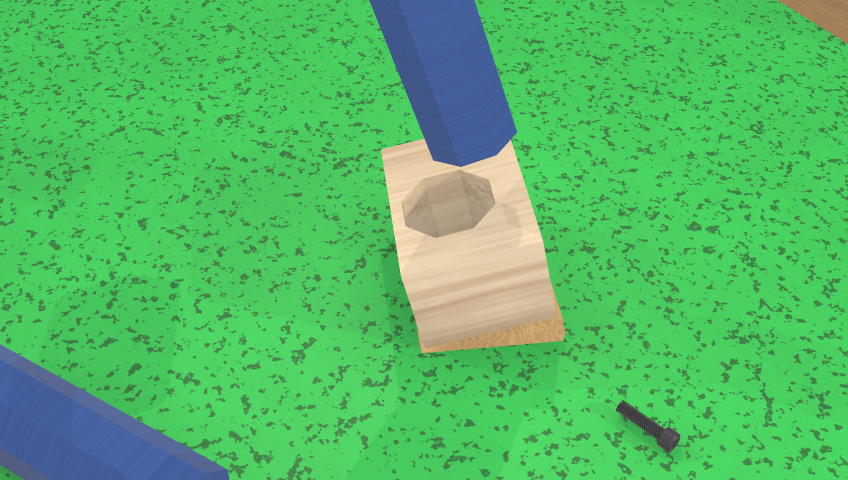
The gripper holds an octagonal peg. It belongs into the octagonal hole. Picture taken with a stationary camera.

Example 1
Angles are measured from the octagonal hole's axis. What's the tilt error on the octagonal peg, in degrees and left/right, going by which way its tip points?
6° right
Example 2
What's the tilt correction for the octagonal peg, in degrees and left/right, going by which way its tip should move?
6° left
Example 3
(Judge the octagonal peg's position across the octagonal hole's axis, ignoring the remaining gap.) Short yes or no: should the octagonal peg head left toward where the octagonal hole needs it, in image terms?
Yes
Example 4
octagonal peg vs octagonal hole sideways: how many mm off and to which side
17.8 mm, right
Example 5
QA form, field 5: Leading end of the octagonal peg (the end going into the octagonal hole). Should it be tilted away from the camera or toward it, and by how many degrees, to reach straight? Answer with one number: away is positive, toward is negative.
4°
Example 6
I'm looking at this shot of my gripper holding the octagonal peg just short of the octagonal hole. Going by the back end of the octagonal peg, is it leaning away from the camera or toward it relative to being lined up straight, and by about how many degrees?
Away from the camera, 4°
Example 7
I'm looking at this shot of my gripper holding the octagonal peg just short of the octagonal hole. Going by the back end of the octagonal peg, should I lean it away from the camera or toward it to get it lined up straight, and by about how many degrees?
Toward the camera, 4°
